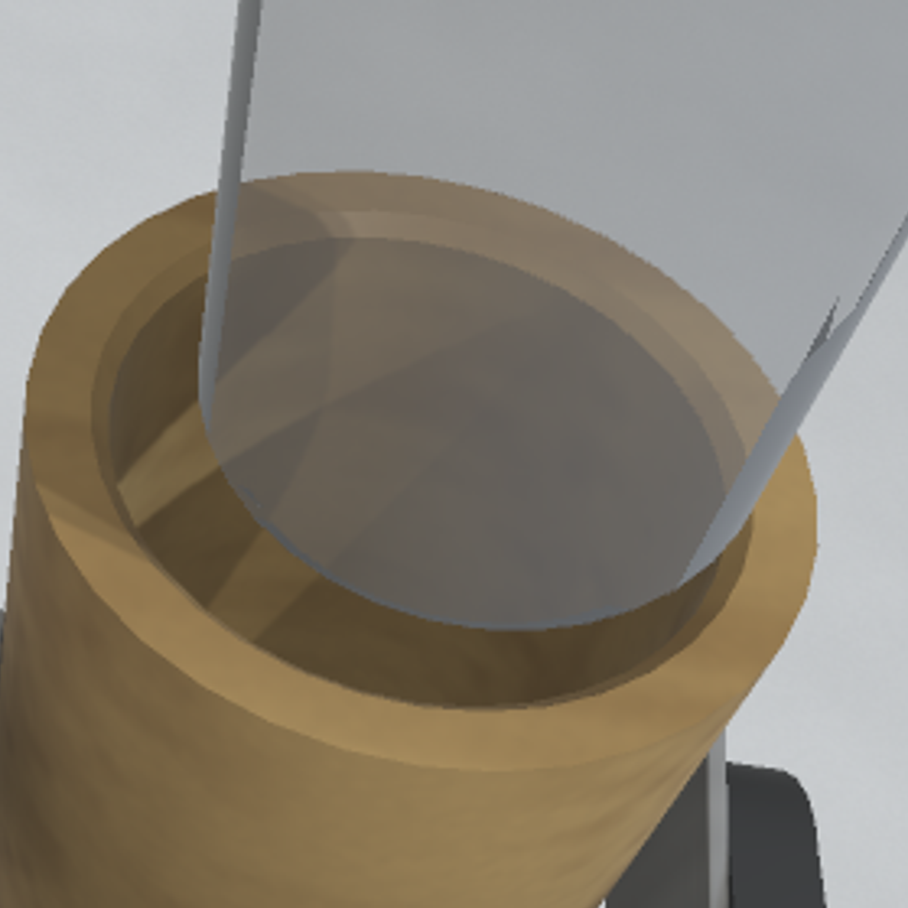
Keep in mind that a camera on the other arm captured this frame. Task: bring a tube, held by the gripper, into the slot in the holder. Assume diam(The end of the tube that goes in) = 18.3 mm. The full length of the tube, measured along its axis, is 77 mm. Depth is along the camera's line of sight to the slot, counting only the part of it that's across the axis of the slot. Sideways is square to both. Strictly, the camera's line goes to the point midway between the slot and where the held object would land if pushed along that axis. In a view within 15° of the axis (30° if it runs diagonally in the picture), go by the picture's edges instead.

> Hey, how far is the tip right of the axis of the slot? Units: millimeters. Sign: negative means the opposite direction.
1.3
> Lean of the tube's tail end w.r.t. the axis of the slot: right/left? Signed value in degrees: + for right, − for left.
-3
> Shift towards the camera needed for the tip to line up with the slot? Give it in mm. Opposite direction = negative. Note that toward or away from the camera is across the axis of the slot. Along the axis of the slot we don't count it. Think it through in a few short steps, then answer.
Tip at (477, 409), slot at (424, 437)
Gap along the axis ≈ 3.5 mm
Pushed straight in, it lands at (448, 483)
Its miss has a component of 35.7 px towards the camera
Scale that way ≈ 20.8 px/mm
Offset = 35.7 / 20.8 = 1.7 mm
Answer: -1.7
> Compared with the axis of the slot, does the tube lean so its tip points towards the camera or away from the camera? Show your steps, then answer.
If it were straight, the tube would be seen about 48° from end-on
It's seen about 42° from end-on
Its tail end leans 48 - 42 = 6° towards the camera, so its tip points away from the camera
Answer: Away
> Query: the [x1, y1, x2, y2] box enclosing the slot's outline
[110, 223, 733, 693]
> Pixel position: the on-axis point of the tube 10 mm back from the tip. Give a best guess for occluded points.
(555, 168)
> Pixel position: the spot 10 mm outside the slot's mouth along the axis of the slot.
(511, 198)
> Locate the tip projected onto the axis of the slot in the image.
(451, 362)
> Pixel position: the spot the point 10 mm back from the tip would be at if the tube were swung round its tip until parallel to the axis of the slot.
(580, 147)
